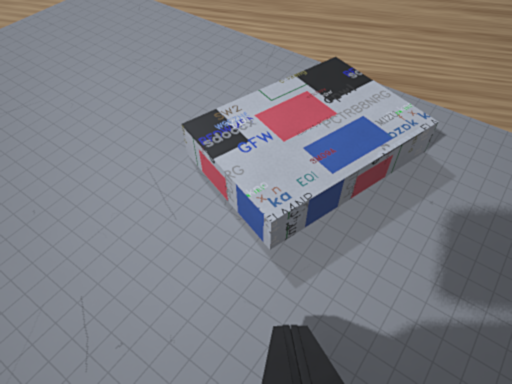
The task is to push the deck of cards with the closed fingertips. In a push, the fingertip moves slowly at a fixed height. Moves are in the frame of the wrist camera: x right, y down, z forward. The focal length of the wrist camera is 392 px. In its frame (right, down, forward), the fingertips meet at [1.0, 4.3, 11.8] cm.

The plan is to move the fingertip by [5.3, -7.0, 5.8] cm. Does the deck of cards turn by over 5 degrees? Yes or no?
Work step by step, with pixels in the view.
The push goes from [289, 334] to [395, 131].
In the view, it goes mostly up.
The center of mass is at [307, 138]. Projected to the push's height, it's at [308, 132].
The push's line passes right of the center of mass.
Pushing up, right of the center of mass, turns it counterclockwise.
Answer: Yes

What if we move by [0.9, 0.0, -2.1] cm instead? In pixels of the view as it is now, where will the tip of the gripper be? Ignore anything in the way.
[332, 365]
